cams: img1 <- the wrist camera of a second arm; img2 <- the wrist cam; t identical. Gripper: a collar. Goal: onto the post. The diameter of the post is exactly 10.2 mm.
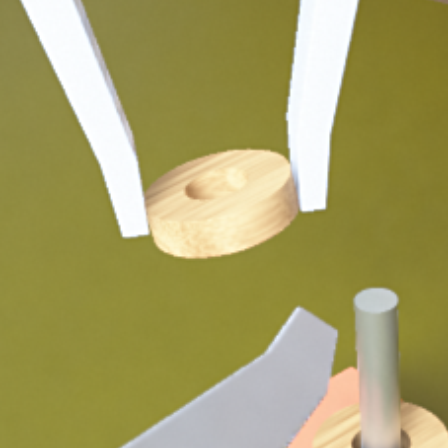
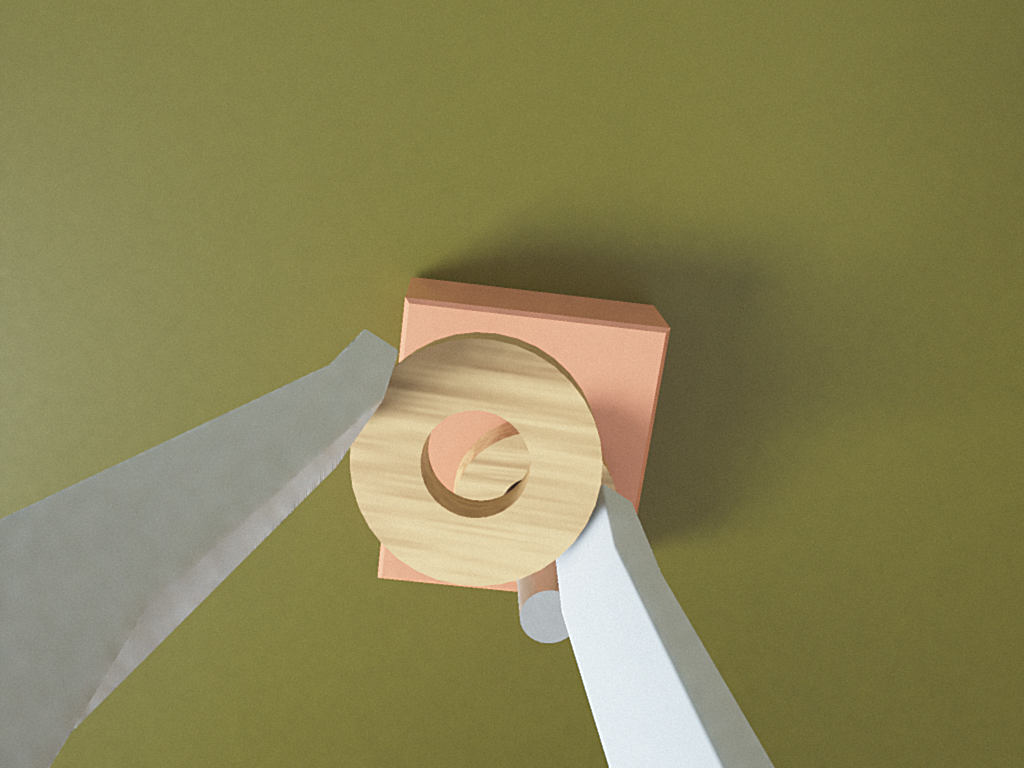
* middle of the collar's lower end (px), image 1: (227, 219)
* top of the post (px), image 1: (376, 300)
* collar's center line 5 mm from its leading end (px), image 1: (221, 201)
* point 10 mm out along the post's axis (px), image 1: (374, 264)
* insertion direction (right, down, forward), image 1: [0.02, 0.80, 0.59]
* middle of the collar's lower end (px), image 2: (479, 450)
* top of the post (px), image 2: (549, 616)
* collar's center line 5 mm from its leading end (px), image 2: (477, 457)
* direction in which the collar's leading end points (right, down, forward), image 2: [0.05, -0.15, 0.99]
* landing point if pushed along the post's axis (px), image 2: (479, 419)
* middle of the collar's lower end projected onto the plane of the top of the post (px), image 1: (233, 268)
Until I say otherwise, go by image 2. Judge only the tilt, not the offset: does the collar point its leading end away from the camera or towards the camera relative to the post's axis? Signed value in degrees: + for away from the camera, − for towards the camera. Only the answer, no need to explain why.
9
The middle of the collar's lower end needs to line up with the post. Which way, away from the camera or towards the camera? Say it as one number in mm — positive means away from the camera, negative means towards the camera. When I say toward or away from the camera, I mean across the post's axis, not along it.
37
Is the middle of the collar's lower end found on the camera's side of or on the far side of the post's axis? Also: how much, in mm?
37 mm to the camera's side
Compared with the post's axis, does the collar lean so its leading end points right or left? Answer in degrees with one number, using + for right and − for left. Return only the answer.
3
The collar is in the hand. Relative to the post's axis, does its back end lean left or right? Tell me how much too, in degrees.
3° left
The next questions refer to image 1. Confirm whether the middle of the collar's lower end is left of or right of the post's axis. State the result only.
left
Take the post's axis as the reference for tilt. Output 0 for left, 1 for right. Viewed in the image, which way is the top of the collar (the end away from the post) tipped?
0
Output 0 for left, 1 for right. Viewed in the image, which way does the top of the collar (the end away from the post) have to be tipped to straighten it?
1
